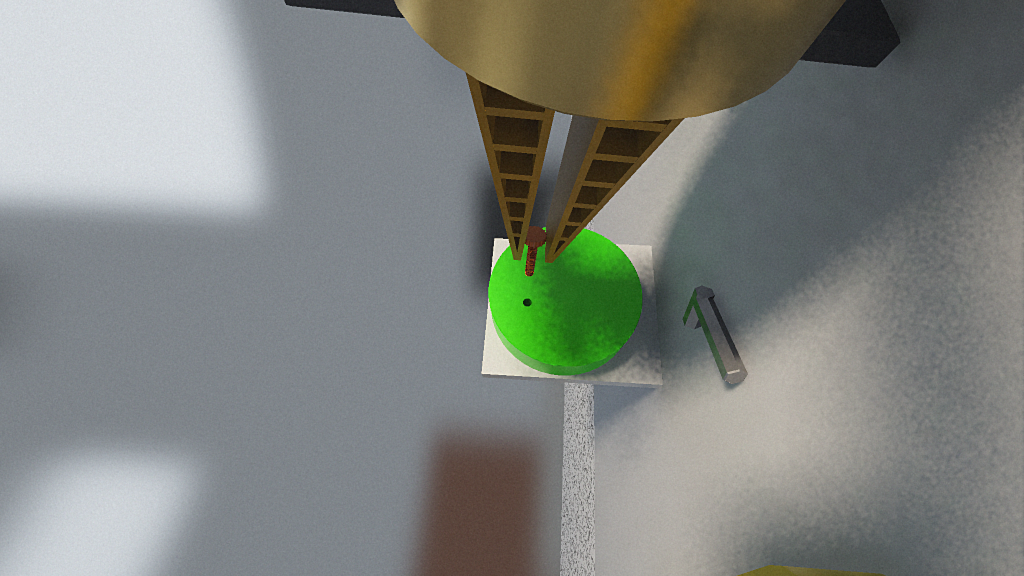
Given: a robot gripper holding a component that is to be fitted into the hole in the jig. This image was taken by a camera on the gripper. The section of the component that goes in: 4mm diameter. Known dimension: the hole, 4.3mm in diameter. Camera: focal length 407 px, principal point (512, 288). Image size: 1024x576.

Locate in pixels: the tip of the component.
(529, 273)
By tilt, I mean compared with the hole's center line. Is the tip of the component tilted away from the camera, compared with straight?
No
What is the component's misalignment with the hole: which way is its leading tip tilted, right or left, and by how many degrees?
Left, 3.5 degrees
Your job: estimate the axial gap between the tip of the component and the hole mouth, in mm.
21
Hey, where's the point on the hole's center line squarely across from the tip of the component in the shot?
(528, 284)
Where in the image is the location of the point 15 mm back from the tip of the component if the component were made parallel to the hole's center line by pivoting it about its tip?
(529, 256)
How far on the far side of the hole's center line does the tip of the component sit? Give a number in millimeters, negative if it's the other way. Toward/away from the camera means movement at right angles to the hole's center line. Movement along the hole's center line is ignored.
5
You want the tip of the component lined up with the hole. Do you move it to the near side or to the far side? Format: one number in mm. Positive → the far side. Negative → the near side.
-5
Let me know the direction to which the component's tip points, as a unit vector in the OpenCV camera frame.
[-0.06, 0.64, 0.77]
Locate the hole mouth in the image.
(527, 302)
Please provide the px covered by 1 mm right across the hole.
2.1
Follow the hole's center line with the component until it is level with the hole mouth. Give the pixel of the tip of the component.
(528, 292)
